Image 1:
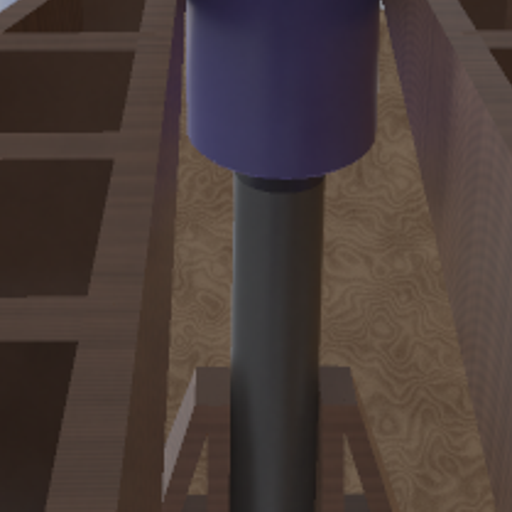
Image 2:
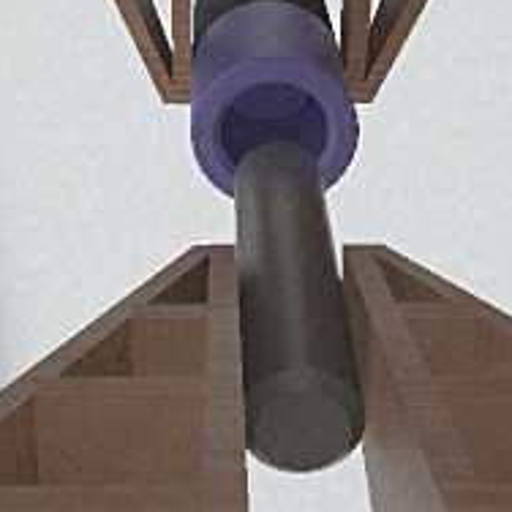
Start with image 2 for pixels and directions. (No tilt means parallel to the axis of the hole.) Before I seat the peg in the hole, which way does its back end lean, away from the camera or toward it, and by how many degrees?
Toward the camera, by 3 degrees.
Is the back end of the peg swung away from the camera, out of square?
No
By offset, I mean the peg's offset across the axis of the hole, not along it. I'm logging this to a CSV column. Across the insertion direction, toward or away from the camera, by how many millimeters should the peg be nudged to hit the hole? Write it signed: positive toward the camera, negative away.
2.9
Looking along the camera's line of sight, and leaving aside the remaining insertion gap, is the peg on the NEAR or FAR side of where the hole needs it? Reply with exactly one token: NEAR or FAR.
FAR
